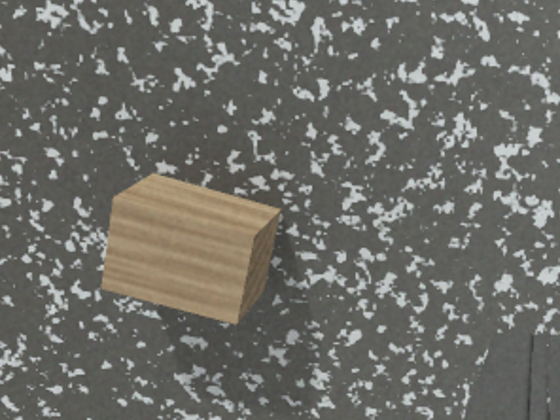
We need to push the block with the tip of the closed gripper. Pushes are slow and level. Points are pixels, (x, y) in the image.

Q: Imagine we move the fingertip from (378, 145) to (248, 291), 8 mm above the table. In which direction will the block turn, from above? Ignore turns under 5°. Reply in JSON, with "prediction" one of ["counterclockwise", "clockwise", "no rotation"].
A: {"prediction": "clockwise"}
